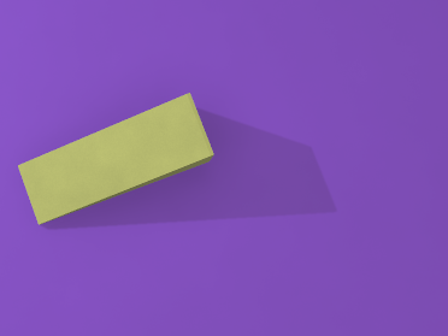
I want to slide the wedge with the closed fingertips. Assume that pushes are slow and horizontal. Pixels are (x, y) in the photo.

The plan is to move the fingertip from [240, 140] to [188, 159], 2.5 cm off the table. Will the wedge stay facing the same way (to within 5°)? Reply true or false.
false

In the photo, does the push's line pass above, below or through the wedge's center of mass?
Below it

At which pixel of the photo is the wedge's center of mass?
[136, 152]

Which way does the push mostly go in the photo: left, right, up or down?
left
